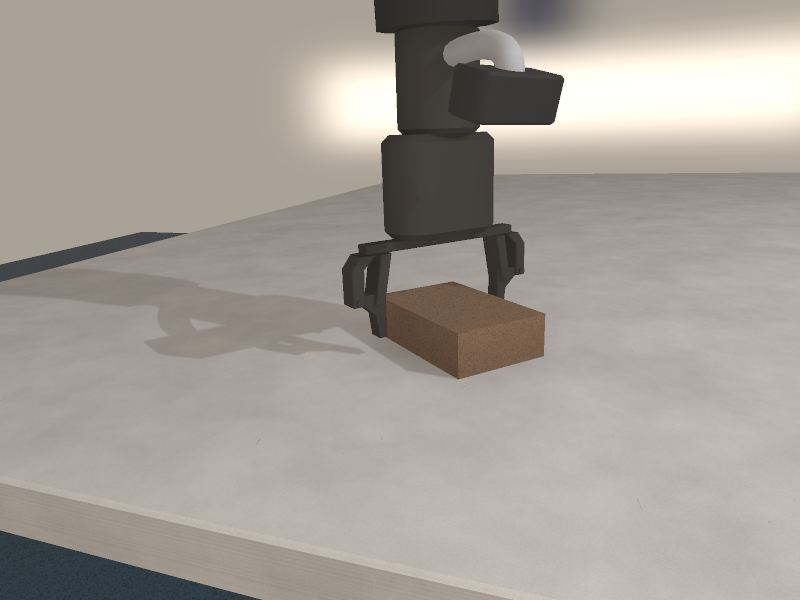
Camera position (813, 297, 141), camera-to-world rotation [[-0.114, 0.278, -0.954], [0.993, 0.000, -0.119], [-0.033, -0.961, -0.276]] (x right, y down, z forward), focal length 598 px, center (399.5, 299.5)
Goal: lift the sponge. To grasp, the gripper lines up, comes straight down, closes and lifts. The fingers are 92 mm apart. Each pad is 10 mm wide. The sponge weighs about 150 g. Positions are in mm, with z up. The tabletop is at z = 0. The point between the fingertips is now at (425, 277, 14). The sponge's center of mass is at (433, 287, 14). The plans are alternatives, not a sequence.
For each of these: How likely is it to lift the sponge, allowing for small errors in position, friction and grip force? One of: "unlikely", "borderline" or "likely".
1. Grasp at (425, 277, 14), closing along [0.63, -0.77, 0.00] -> likely
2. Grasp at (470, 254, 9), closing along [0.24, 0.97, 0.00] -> unlikely
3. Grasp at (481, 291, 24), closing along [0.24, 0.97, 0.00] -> unlikely
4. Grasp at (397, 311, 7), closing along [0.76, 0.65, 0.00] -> unlikely
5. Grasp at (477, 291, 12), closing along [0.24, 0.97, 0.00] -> unlikely
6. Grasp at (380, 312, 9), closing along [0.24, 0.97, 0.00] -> unlikely
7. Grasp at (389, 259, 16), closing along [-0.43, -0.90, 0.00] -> unlikely
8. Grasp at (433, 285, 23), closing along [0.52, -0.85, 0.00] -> likely
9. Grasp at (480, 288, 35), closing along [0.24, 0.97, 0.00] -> unlikely
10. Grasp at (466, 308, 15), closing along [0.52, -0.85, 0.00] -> likely
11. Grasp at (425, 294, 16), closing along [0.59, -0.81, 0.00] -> likely
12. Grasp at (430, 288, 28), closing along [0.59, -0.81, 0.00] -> borderline
